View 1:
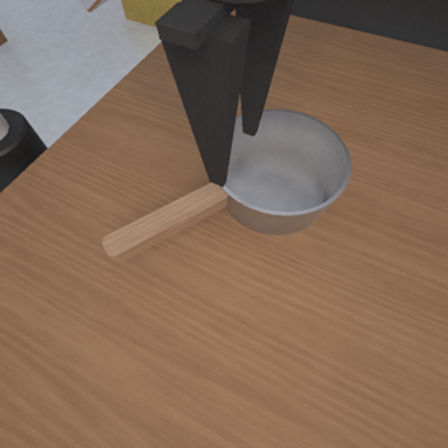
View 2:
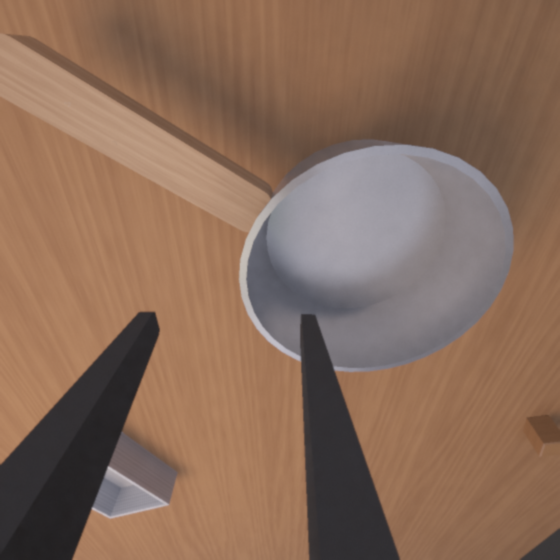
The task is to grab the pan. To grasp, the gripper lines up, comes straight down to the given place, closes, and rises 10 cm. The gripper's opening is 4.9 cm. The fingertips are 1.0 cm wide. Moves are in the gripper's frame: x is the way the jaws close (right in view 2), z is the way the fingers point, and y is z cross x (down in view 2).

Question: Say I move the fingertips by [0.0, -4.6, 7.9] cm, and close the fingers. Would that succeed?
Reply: No

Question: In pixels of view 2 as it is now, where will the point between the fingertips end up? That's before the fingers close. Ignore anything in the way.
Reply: [245, 133]
